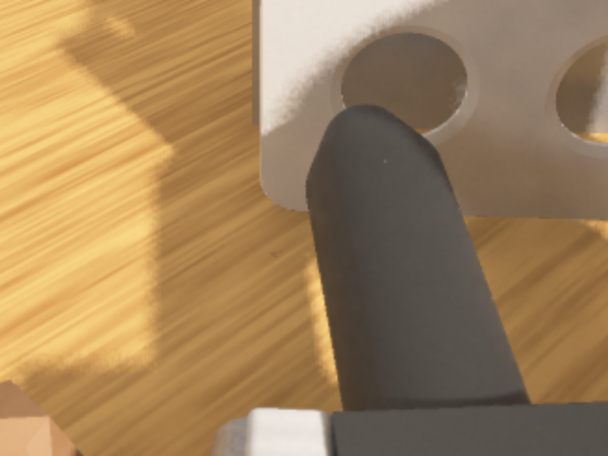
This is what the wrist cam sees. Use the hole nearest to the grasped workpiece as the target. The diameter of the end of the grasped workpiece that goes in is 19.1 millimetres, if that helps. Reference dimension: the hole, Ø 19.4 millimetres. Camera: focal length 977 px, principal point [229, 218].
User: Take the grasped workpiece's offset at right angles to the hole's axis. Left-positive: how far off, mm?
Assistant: 6.9 mm

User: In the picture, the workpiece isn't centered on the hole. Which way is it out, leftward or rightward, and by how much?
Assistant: Leftward, 6.9 mm

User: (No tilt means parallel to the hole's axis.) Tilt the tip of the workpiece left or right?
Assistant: Right
